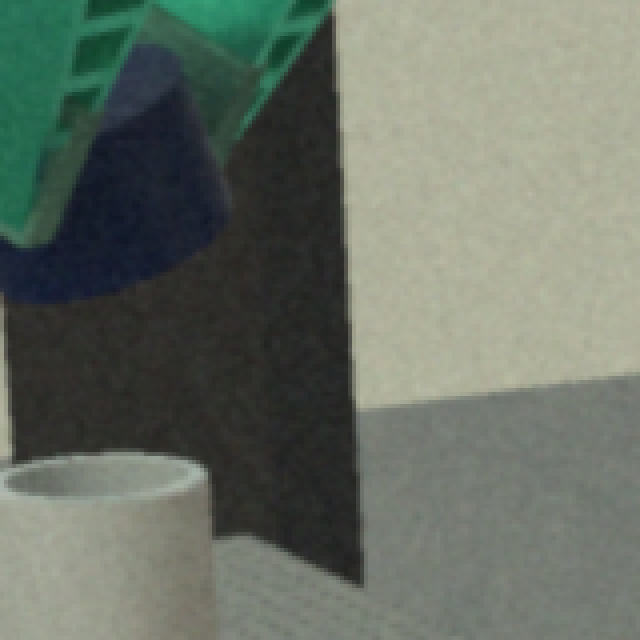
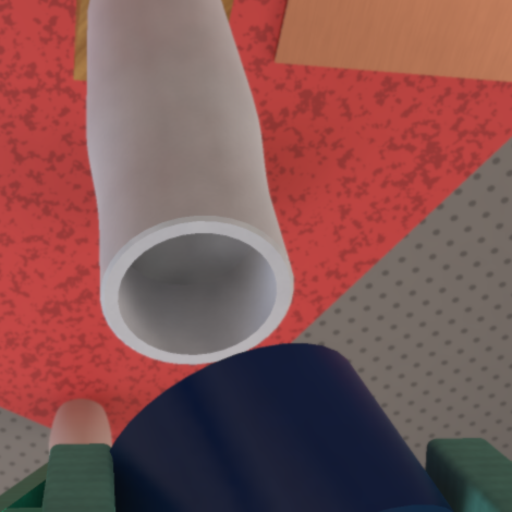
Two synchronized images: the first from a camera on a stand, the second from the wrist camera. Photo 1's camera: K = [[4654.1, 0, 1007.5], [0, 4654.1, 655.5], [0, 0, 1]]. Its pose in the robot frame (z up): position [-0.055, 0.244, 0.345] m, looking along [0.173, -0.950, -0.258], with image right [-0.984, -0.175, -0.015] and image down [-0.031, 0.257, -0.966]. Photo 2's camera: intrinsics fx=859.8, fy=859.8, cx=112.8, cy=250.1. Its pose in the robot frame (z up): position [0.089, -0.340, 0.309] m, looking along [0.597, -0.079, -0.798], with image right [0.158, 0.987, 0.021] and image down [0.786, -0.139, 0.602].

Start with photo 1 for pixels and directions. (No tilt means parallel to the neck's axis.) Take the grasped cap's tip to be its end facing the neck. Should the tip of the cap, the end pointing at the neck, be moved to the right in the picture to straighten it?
No
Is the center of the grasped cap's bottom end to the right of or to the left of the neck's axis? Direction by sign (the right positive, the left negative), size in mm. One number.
+4.2
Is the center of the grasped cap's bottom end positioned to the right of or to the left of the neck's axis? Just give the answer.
right
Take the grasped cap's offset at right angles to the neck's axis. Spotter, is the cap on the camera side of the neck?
Yes
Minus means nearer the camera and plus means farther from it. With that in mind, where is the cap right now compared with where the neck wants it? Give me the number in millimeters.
-3.1 mm
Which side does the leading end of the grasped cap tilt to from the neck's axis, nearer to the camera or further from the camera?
further
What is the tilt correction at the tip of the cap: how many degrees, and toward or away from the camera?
13° toward the camera
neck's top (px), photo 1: [96, 477]
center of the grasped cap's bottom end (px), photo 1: [112, 243]
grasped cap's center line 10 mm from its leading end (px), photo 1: [87, 177]
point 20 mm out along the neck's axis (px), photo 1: [86, 332]
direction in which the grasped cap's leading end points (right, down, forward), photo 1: [0.24, 0.84, 0.49]
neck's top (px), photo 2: [197, 297]
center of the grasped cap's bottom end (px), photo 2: [230, 436]
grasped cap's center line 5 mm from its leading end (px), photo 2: [249, 470]
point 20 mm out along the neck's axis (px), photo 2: [211, 392]
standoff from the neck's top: 32.3 mm
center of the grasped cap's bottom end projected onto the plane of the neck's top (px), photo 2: [203, 270]
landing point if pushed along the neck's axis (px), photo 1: [128, 480]
